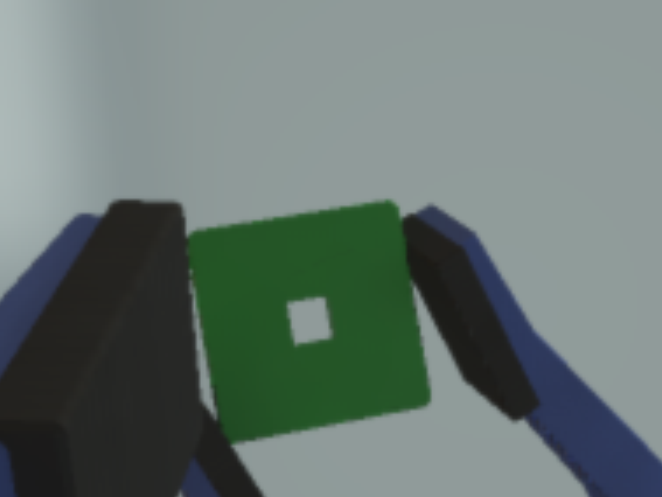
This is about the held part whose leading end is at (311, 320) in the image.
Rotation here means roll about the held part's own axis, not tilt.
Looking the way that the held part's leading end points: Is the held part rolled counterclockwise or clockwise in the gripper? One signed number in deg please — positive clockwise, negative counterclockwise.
-22.8
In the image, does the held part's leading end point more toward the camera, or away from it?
Toward
